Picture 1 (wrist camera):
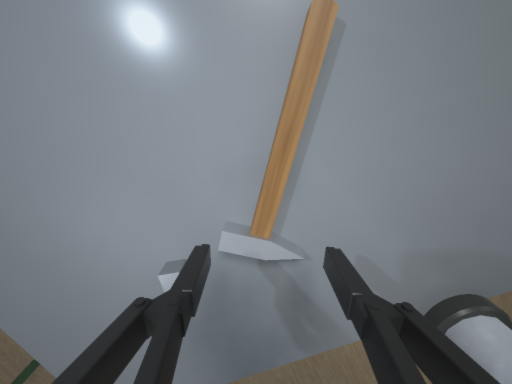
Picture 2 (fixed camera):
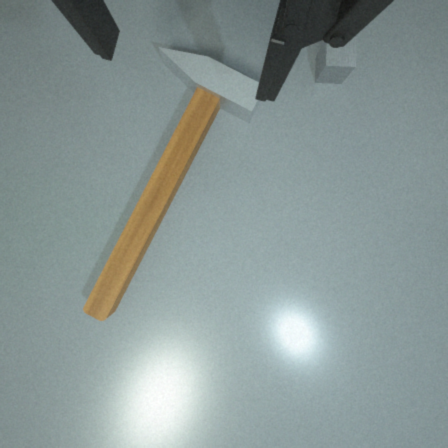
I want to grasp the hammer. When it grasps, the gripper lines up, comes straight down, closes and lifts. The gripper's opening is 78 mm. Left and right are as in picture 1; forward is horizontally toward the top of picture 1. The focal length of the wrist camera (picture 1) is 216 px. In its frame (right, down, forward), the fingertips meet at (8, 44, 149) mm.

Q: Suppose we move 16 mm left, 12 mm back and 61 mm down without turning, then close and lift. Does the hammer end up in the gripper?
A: Yes
